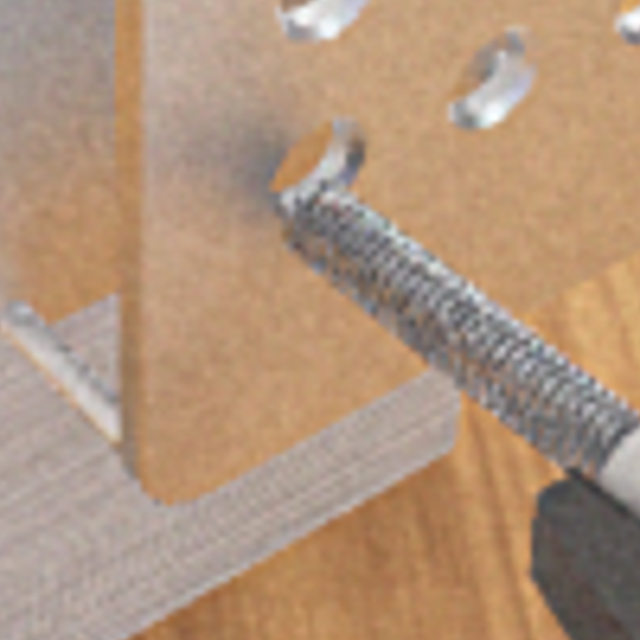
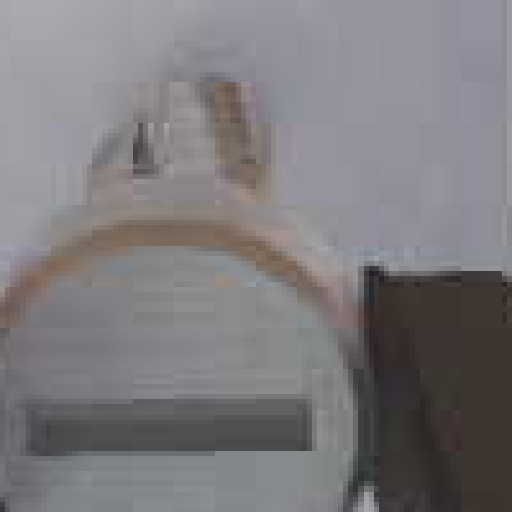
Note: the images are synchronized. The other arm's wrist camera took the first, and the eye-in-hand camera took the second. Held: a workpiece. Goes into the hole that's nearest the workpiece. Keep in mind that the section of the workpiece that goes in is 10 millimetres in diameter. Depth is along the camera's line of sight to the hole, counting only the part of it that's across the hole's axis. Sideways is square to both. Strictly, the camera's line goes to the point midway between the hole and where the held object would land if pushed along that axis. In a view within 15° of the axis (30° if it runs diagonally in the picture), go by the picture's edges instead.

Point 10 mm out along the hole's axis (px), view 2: (181,231)
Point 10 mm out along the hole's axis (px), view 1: (376,220)
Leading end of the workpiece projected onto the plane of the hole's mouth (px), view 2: (204,136)
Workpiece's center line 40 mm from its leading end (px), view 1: (568,416)
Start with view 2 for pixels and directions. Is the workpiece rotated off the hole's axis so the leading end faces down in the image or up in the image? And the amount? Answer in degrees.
0°
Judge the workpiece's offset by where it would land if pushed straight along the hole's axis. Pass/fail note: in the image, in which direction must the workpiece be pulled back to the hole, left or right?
Left
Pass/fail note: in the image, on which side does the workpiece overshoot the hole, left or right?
Right
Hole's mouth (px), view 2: (178,197)
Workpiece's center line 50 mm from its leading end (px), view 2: (177,356)
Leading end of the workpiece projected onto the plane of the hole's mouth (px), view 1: (302,207)
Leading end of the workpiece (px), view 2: (205,140)
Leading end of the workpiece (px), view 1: (310,213)
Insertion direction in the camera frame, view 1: [-0.57, -0.56, 0.60]
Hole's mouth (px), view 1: (319,170)
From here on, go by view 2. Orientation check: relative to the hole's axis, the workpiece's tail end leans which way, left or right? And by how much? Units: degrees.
Left, 3°
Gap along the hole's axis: 1.4 mm
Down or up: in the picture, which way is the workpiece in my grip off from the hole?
up
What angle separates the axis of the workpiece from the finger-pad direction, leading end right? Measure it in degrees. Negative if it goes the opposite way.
3
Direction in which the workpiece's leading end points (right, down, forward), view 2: [0.10, -0.15, 0.98]
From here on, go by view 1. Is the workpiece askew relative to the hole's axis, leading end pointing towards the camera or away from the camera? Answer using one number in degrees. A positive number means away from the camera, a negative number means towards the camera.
-2
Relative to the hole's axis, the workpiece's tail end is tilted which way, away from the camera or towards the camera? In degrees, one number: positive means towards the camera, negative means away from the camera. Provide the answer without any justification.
-2
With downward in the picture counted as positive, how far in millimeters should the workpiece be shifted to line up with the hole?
-4.3 mm
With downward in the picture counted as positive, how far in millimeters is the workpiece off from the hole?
+4.3 mm
